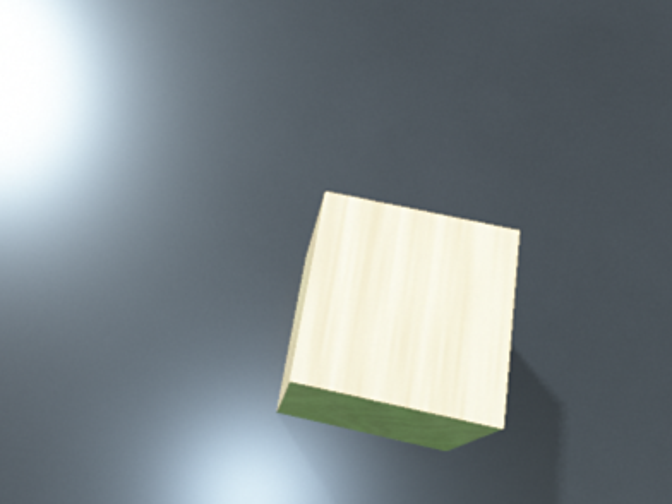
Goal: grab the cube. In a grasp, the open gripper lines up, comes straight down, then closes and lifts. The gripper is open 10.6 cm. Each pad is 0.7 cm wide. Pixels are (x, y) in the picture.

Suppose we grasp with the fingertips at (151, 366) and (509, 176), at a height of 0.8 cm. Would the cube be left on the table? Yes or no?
Yes
